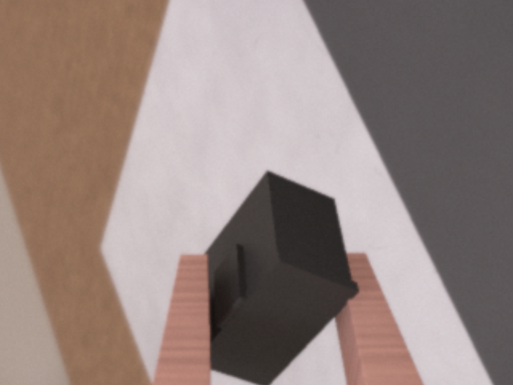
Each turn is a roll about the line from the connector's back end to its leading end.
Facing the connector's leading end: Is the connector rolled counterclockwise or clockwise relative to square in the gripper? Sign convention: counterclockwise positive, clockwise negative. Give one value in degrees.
+28
